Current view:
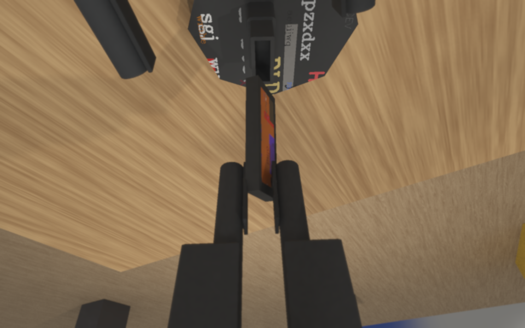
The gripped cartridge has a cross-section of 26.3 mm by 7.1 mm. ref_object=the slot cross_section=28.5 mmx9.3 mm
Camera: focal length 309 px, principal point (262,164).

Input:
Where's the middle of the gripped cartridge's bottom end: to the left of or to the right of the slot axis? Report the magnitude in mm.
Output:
2 mm left
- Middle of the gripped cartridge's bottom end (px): (261,89)
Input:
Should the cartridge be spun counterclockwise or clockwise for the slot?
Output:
Clockwise
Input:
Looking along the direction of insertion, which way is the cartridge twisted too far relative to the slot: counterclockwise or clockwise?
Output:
counterclockwise
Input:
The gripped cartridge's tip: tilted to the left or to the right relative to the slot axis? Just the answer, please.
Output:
Right
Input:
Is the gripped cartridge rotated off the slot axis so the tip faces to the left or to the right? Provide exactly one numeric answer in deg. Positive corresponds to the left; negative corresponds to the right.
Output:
-2.2
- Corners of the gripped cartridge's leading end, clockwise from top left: (245,78), (258,75), (275,98), (264,101)
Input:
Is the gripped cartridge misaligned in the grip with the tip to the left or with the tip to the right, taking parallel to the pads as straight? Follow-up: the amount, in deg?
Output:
1.2° right
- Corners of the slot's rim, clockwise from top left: (254,40), (270,40), (270,81), (255,81)
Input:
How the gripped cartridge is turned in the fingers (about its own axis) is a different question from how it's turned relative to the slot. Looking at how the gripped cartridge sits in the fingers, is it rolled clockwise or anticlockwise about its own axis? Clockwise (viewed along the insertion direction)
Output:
Anticlockwise
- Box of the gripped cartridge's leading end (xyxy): [245, 75, 275, 101]
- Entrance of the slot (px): (262,62)
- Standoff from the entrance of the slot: 25 mm
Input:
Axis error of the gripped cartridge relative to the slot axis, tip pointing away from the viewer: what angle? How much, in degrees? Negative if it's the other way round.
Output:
-20.5
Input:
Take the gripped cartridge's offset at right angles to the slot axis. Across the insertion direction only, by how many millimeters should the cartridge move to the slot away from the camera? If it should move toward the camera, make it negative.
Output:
-1 mm
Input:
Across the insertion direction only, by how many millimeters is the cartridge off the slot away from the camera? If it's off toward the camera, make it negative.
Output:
+1 mm
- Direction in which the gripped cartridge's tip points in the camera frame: [-0.01, -0.95, 0.32]
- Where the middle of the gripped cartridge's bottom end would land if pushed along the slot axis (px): (259,64)
